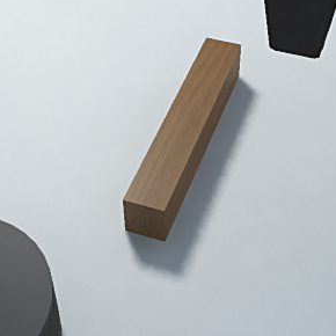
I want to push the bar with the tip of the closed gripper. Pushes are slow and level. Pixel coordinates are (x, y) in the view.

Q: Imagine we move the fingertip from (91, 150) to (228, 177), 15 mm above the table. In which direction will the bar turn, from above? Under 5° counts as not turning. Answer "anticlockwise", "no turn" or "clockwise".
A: anticlockwise
